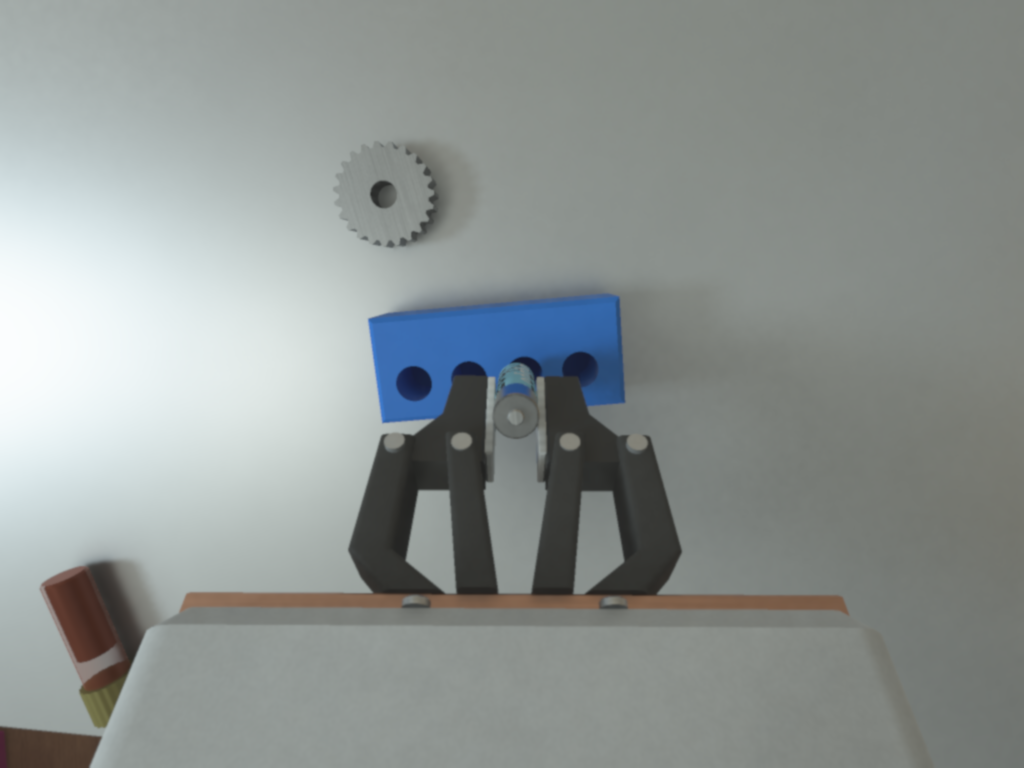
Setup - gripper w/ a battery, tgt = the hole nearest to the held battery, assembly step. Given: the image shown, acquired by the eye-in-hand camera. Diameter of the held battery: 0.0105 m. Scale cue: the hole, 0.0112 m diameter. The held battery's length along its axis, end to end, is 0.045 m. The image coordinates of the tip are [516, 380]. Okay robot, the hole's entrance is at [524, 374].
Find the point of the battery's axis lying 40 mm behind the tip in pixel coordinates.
[515, 412]
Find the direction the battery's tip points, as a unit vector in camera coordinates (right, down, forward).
[0.00, -0.19, 0.98]
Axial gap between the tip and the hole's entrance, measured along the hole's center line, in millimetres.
Can't tell exactly when looking along the axis: about 1 to 20 mm. A side view would help.
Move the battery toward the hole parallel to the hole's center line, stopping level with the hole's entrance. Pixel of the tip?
[516, 376]
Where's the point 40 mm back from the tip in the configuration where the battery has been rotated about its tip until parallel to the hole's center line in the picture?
[513, 412]
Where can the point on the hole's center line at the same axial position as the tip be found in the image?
[524, 378]
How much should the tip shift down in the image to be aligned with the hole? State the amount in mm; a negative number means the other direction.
-0.6
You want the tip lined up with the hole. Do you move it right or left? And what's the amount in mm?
Right, 2.4 mm
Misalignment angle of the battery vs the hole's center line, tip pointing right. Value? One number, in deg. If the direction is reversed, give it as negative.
-1
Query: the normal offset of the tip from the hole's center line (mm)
2.5 mm
